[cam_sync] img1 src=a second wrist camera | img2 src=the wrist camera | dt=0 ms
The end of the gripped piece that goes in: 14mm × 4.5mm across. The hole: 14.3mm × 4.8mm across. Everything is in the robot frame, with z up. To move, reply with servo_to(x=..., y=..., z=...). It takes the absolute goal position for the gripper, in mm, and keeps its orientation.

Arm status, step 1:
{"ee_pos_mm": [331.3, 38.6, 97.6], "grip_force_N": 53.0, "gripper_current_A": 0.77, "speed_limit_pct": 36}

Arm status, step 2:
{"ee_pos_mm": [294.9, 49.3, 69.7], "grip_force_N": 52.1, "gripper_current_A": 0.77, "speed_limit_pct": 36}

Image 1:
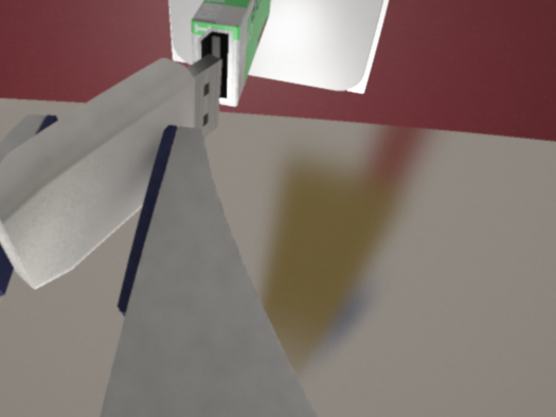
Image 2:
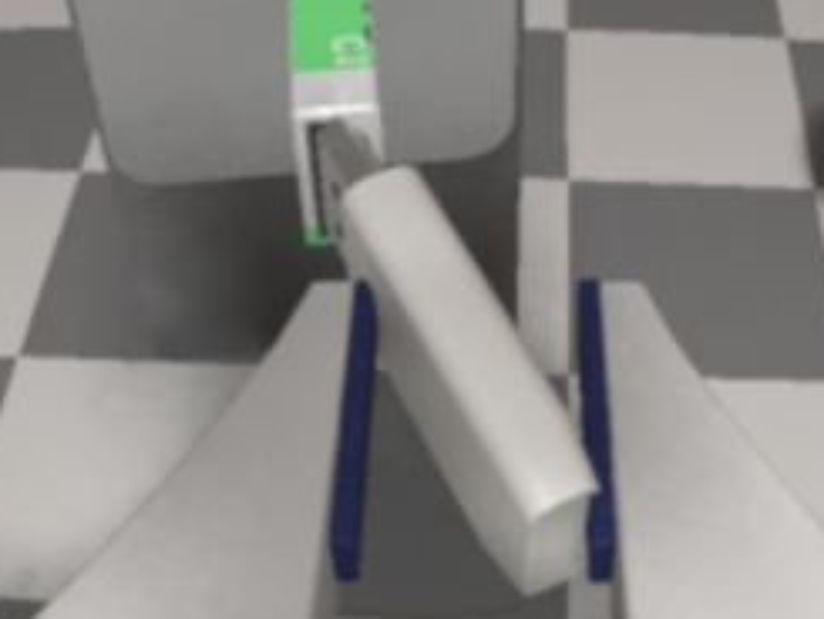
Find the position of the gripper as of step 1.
[331.3, 38.6, 97.6]
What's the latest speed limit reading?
36%
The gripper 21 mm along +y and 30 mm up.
servo_to(x=294.9, y=70.3, z=99.7)
